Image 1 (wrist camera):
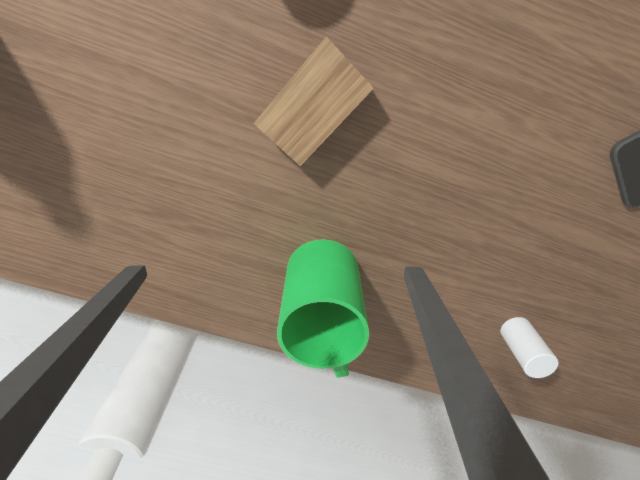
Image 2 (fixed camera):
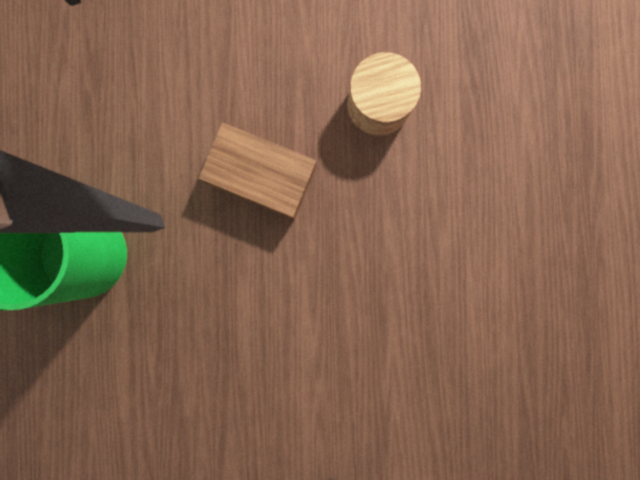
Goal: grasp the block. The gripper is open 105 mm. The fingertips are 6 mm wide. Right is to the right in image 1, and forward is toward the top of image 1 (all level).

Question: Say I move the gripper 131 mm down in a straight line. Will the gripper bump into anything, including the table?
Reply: No.
